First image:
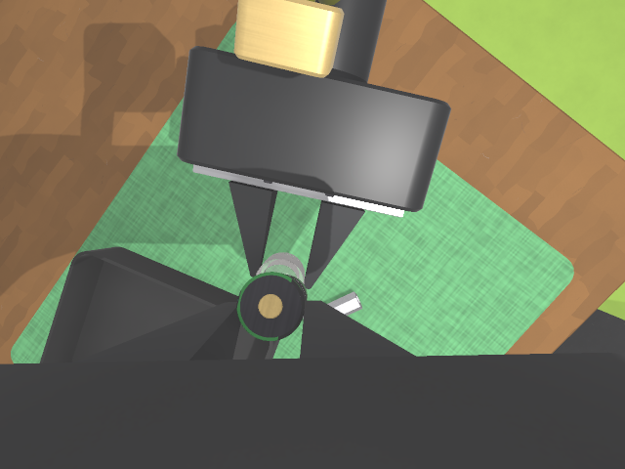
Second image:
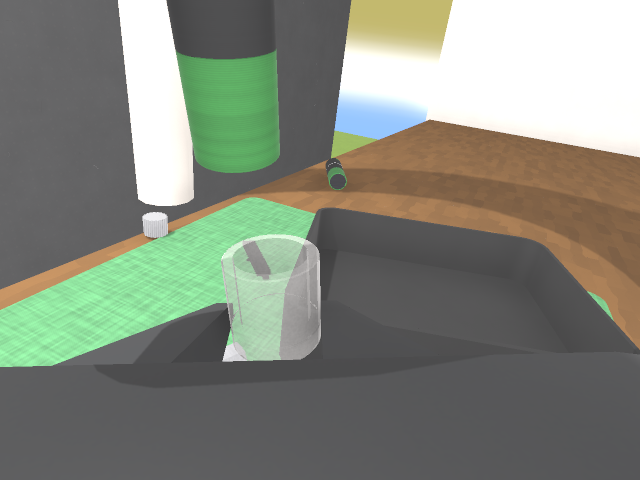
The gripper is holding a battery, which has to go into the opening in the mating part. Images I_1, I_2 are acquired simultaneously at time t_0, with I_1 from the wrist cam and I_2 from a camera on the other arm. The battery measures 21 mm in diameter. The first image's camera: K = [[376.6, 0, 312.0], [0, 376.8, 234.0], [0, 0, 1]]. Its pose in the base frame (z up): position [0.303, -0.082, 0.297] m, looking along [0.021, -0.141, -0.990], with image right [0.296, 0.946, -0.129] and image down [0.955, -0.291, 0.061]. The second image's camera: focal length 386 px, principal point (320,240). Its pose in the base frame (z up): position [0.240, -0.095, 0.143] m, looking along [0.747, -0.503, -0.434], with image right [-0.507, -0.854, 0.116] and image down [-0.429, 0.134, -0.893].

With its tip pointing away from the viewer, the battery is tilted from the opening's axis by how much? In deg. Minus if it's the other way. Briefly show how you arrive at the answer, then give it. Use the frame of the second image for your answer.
If it were straight, the battery would be seen about 76° from end-on
It's seen about 65° from end-on
Its tail end leans 76 - 65 = 11° toward the viewer, so its tip points away from the viewer
So: 11

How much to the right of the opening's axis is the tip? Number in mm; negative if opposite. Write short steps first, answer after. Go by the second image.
Tip at (238,154), opening at (270,254)
Gap along the axis ≈ 29.7 mm
Pushed straight in, it lands at (249,257)
Its miss has a component of 21.0 px to the left
Scale that way ≈ 3.52 px/mm
Offset = 21.0 / 3.52 = 6.0 mm
So: -6.0

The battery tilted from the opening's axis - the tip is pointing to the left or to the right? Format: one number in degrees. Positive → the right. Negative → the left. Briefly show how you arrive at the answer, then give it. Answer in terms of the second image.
Tip at (238,154)
30 mm back along its center line: (223,18)
If it were straight, that would be at (223,17)
The difference has a component of 1.5 px to the right
At about 4.85 px/mm, that's 1.5 / 4.85 = 0.3 mm
Its tail end leans asin(0.3 / 30) = 1° that way, so its tip points to the left
So: -1

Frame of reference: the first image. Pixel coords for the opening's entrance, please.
(279,283)

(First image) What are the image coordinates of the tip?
(286,296)

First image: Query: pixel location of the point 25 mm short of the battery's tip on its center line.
(282,298)

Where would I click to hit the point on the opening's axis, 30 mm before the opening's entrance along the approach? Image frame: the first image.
(273,296)

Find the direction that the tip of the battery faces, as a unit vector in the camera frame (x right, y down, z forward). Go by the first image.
[0.00, 0.12, 0.99]

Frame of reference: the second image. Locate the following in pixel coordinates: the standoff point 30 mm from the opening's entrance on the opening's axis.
(262,151)

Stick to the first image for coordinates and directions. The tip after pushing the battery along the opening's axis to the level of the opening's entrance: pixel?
(289,283)

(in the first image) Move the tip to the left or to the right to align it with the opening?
left
